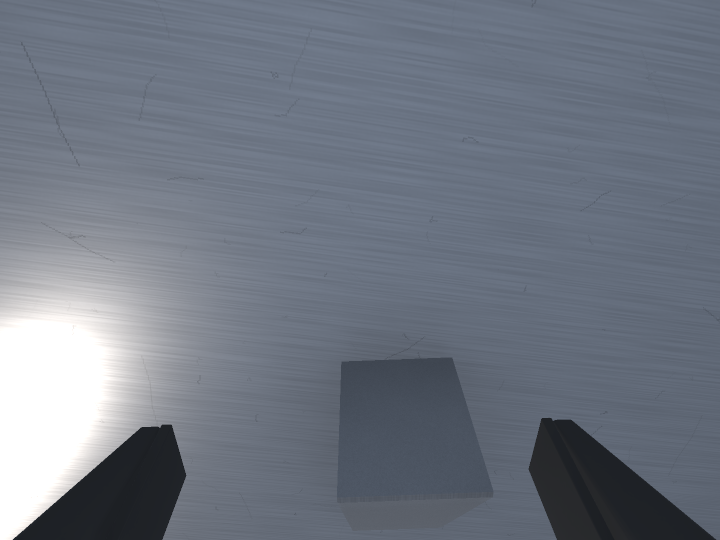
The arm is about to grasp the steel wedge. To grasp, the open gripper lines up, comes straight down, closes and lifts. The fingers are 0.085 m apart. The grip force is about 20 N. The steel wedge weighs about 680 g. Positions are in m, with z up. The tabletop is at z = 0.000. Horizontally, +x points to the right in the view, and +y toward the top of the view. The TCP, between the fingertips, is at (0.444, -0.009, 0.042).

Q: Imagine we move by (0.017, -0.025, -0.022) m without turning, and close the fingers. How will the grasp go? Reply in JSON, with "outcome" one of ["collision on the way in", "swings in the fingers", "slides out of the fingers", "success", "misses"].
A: {"outcome": "success"}

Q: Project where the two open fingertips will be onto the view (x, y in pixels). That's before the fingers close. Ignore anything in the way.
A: (275, 447) and (549, 442)

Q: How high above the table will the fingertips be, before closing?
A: 0.021 m

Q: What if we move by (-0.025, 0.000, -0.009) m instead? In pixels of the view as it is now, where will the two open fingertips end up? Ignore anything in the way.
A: (92, 422) and (424, 417)

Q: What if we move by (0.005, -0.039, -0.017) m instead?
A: (238, 490) and (507, 485)
